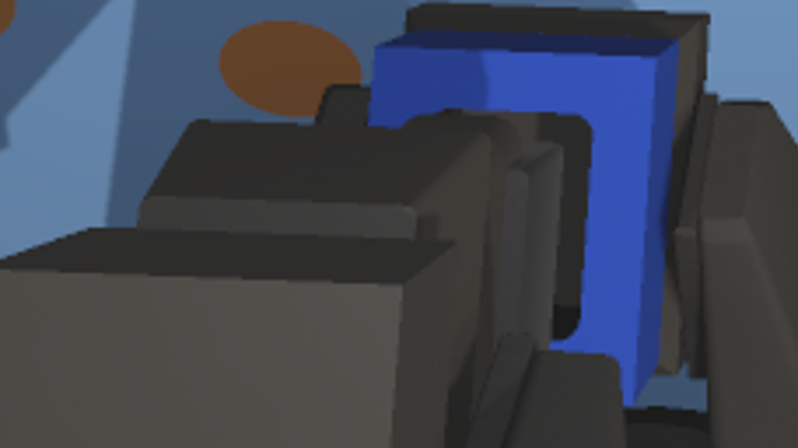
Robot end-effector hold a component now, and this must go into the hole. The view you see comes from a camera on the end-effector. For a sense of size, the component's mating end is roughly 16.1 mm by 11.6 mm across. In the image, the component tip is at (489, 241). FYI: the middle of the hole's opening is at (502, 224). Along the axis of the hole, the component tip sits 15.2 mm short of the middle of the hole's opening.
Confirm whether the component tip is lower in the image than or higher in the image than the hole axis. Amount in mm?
2 mm higher
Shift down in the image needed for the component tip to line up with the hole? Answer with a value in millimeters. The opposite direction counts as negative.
2
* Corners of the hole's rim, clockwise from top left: (428, 107), (594, 114), (578, 342), (409, 335)
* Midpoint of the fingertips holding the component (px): (332, 406)
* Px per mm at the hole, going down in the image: 12.5
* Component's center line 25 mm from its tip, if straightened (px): (400, 320)
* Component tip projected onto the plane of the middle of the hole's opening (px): (531, 204)
